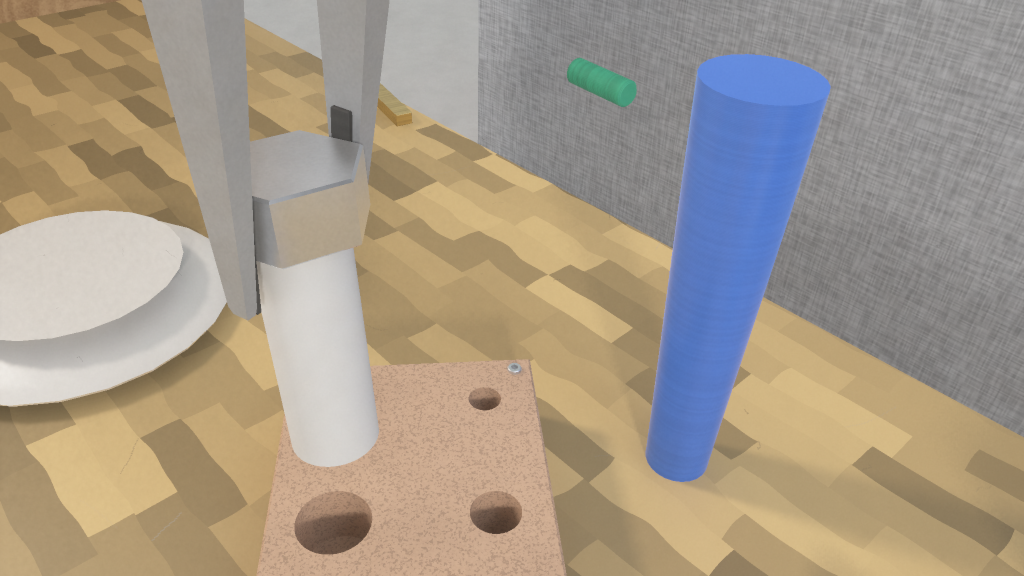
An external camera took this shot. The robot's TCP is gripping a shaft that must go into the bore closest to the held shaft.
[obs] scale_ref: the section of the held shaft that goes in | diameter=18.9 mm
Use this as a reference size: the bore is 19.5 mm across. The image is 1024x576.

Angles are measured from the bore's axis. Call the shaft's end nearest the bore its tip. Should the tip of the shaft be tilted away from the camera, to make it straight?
Yes
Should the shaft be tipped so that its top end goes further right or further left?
right
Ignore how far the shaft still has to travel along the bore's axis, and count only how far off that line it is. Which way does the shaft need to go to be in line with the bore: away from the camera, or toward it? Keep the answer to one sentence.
It needs to go away from the camera.
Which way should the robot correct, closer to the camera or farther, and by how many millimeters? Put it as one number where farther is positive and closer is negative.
+7.7 mm
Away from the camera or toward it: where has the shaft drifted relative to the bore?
Toward it
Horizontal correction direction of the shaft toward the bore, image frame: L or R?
L
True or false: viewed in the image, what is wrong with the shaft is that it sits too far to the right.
True
